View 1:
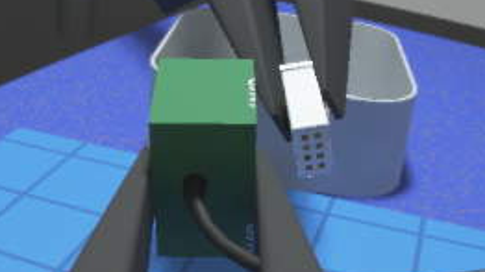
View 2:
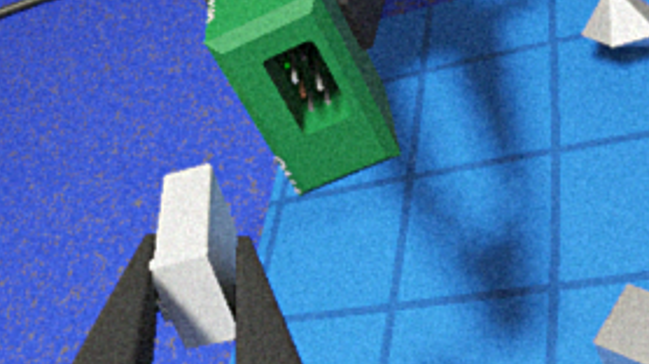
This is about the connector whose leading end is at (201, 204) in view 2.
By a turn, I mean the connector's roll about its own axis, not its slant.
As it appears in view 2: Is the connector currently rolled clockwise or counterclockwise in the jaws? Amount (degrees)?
19° counterclockwise
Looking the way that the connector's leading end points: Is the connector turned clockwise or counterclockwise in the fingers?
counterclockwise
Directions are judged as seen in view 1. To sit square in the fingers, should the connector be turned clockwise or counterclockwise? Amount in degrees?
19° counterclockwise
